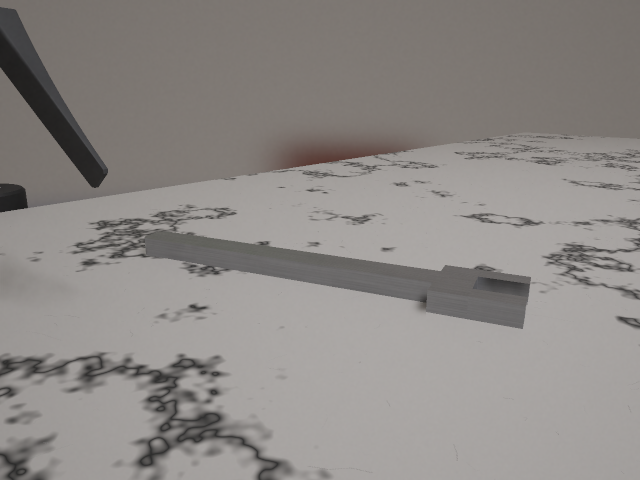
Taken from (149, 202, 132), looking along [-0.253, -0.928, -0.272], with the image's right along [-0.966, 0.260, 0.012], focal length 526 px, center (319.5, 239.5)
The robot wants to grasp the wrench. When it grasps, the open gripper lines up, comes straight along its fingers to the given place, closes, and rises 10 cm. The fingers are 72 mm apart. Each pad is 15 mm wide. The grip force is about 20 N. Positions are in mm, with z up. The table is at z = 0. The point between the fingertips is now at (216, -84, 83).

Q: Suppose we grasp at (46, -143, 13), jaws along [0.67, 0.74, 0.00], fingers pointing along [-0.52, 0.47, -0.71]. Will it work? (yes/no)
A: yes
